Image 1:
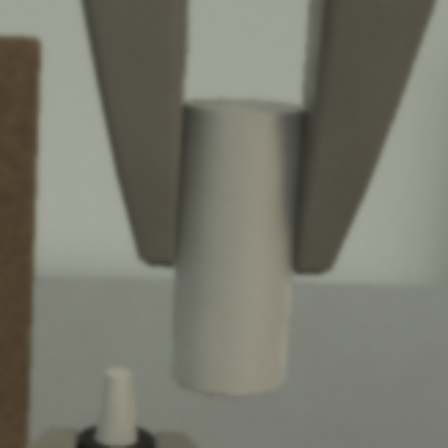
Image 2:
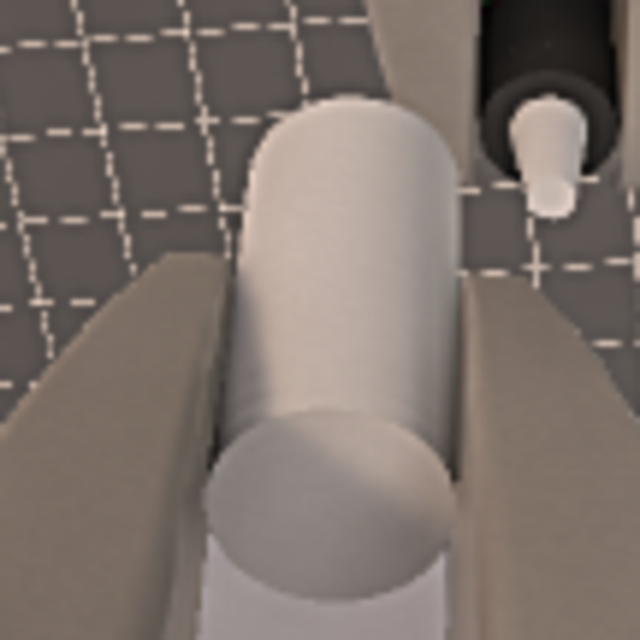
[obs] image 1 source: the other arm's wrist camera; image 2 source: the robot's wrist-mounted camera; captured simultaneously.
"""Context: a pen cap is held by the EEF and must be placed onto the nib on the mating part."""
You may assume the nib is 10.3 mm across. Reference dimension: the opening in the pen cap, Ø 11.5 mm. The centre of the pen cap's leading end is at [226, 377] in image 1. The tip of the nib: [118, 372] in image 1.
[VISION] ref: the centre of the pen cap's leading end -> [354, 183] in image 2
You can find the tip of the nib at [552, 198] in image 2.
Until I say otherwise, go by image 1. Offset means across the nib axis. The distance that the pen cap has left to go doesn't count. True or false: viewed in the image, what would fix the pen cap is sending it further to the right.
False

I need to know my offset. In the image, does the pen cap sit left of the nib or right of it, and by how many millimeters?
Right of it, 13 mm

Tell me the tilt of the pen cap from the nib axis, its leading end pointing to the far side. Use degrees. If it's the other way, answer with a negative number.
0.0
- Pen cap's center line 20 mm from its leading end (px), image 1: [237, 209]
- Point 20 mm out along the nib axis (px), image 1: [125, 205]
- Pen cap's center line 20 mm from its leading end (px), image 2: [340, 375]
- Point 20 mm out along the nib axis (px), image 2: [562, 391]
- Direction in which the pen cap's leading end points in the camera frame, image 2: [0.03, -0.51, 0.86]
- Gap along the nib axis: 0 mm
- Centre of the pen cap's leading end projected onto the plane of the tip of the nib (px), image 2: [354, 181]
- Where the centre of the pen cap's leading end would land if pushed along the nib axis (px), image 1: [225, 380]

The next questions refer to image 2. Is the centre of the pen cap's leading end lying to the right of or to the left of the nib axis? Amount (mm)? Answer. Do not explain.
13 mm left

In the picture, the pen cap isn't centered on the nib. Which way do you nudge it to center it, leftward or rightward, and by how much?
Rightward, 13 mm
